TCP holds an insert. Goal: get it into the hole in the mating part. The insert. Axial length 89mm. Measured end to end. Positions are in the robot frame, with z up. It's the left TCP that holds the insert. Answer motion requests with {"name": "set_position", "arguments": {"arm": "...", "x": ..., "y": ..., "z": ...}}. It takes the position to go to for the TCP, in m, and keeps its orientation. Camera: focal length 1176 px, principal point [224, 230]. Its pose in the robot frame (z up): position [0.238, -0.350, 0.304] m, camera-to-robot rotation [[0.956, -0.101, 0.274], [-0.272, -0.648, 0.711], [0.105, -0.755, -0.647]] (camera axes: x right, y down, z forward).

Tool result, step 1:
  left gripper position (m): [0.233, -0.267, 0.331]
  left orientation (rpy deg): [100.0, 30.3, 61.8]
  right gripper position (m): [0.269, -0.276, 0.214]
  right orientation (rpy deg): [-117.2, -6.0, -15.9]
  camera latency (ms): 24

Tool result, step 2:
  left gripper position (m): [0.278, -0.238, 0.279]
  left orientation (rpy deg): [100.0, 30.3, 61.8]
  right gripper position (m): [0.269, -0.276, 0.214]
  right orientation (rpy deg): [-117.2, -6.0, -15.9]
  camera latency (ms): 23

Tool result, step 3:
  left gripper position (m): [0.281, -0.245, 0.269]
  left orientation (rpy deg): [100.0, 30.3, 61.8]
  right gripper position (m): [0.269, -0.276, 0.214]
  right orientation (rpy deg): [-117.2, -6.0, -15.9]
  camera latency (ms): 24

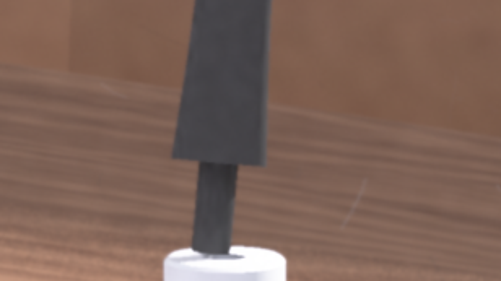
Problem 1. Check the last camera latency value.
24 ms
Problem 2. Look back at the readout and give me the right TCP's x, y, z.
[0.269, -0.276, 0.214]
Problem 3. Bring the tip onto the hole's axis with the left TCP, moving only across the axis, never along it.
{"name": "set_position", "arguments": {"arm": "left", "x": 0.282, "y": -0.245, "z": 0.269}}
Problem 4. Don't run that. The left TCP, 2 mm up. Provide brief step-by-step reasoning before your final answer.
Now at [0.281, -0.245, 0.269]
Move by [0.000, 0.000, 0.002]
x: 0.281 + 0.000 = 0.281
y: -0.245 + 0.000 = -0.245
z: 0.269 + 0.002 = 0.271
=> {"name": "set_position", "arguments": {"arm": "left", "x": 0.281, "y": -0.245, "z": 0.271}}
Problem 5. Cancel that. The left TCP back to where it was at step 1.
{"name": "set_position", "arguments": {"arm": "left", "x": 0.233, "y": -0.267, "z": 0.331}}
